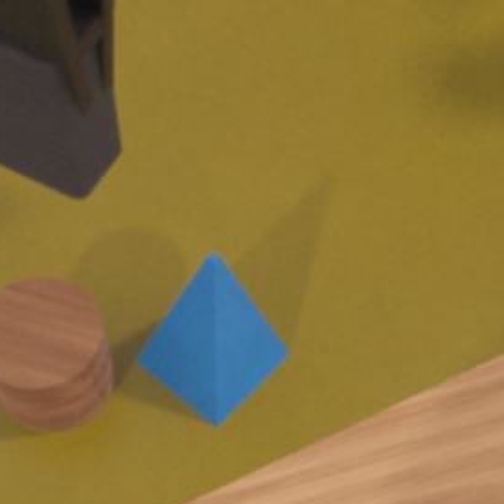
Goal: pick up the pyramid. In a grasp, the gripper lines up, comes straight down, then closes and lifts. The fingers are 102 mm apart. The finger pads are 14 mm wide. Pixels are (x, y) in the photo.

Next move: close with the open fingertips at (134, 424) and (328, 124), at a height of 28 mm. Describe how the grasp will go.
It's held firmly, and lifts cleanly.
